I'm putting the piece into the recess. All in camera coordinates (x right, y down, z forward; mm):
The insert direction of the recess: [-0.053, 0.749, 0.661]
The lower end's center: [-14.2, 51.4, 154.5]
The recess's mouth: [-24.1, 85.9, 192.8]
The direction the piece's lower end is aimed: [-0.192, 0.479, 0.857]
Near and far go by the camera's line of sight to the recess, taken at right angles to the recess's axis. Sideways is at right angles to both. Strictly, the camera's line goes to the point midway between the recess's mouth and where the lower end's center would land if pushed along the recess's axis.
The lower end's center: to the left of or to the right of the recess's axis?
right
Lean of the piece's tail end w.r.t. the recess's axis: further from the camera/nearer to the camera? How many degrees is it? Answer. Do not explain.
nearer, 20°
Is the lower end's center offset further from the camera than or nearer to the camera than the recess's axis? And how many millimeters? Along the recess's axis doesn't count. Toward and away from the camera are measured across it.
nearer, 7 mm
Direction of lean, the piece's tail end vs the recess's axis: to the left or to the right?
right
